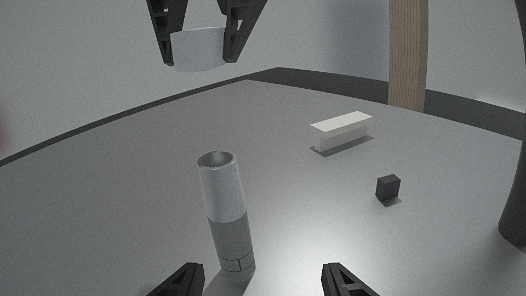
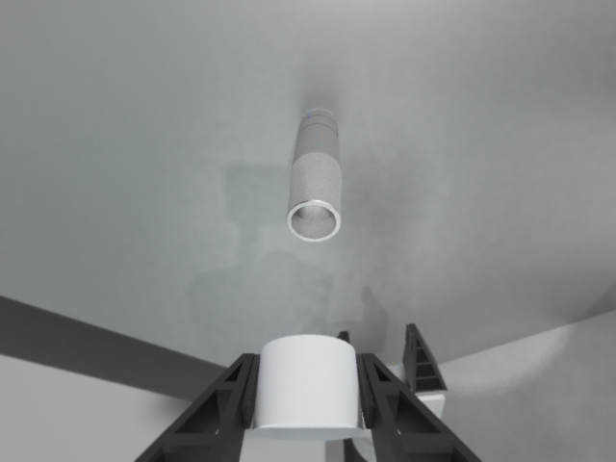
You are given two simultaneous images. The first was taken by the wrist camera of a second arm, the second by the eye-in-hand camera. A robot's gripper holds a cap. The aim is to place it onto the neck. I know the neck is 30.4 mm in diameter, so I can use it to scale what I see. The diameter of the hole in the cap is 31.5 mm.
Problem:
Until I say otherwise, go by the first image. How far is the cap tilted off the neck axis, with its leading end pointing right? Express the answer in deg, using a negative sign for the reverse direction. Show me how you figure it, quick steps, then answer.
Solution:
Leading end at x=200, y=65
20 mm back along its center line: x=197, y=35
If it were straight, that would be at x=196, y=35
The difference has a component of 0.9 px right
At about 1.56 px/mm, that's 0.9 / 1.56 = 0.6 mm
Its rear end leans asin(0.6 / 20) = 2° that way, so its leading end points left
=> -2

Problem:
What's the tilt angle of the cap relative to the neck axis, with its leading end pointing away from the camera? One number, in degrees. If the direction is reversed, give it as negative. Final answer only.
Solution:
4
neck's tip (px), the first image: x=216, y=159
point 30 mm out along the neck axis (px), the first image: x=209, y=121
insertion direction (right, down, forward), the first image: [0.09, 0.90, 0.43]
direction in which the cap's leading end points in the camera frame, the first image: [0.05, 0.87, 0.48]
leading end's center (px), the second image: x=308, y=353
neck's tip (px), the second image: x=313, y=222
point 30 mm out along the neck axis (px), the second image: x=311, y=265
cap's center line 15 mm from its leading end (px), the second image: x=308, y=400
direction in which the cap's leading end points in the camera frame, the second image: [0.00, -0.72, 0.69]
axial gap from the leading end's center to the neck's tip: 70.1 mm
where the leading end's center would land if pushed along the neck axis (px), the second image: x=314, y=225
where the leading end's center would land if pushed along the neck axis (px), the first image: x=216, y=160
